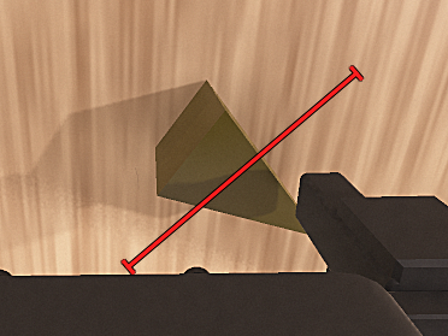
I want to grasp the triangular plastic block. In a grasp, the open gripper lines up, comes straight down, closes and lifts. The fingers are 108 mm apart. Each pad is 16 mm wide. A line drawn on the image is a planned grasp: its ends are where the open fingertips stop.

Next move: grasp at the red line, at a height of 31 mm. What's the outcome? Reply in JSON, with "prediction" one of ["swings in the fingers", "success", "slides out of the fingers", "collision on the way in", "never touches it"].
{"prediction": "success"}
